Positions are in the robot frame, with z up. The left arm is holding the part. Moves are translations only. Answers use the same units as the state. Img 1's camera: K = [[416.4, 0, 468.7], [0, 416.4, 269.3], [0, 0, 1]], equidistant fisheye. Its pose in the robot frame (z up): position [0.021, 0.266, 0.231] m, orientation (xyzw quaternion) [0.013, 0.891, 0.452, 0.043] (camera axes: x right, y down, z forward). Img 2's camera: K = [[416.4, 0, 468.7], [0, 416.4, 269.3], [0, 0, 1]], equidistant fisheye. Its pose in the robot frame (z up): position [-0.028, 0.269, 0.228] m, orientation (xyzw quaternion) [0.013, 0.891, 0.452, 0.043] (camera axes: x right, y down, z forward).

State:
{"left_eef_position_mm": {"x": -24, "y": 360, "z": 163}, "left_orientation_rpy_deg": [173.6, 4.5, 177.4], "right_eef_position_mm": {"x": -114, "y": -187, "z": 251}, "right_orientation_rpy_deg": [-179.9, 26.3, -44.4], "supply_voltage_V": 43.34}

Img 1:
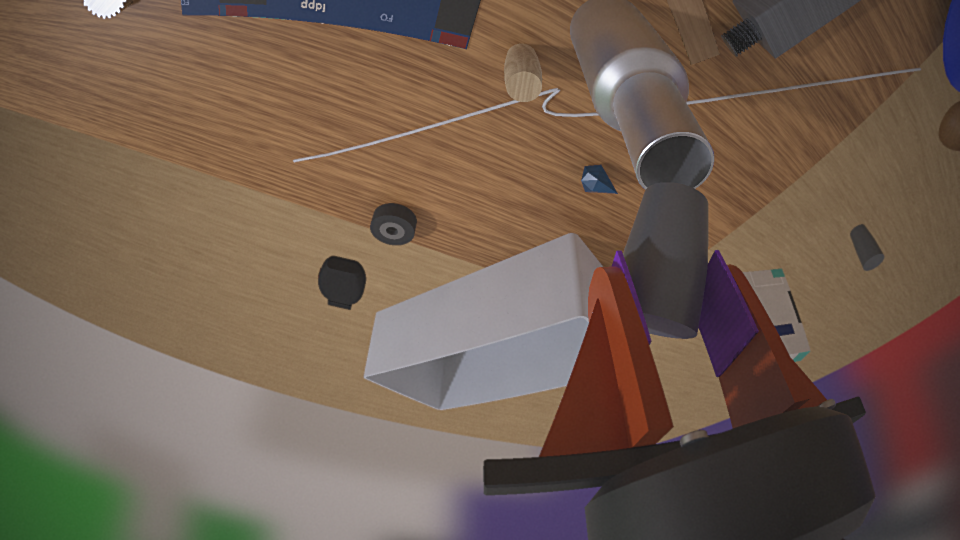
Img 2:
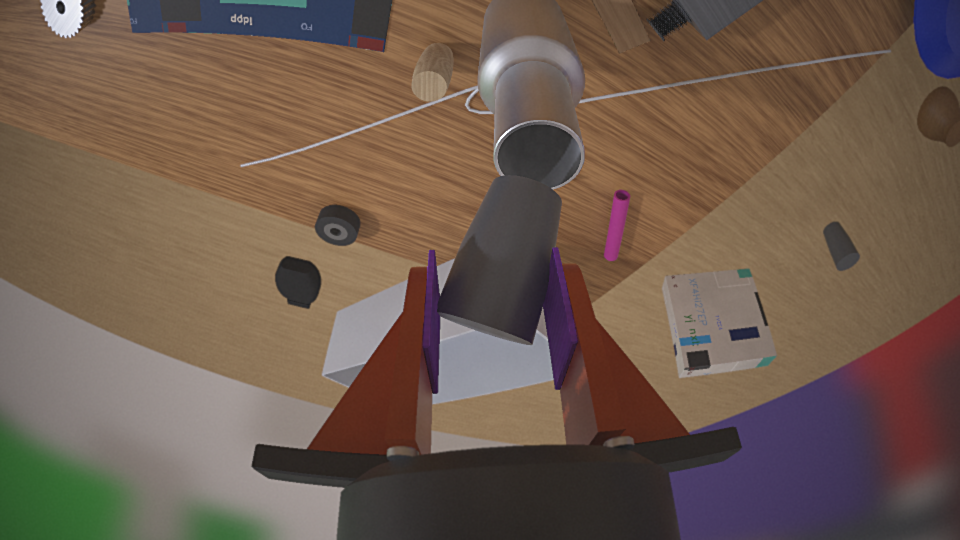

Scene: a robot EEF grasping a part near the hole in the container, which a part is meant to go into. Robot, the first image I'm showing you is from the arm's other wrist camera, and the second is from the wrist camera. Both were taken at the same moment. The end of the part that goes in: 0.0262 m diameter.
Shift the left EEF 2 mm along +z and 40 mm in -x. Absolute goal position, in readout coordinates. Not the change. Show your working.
Now at {"x": -24, "y": 360, "z": 163}
Move by {"x": -40, "y": 0, "z": 2}
x: -24 - 40 = -64
y: 360 + 0 = 360
z: 163 + 2 = 165
Final answer: {"x": -64, "y": 360, "z": 165}
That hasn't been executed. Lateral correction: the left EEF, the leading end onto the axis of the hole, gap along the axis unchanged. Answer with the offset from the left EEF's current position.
{"x": -5, "y": -1, "z": 0}
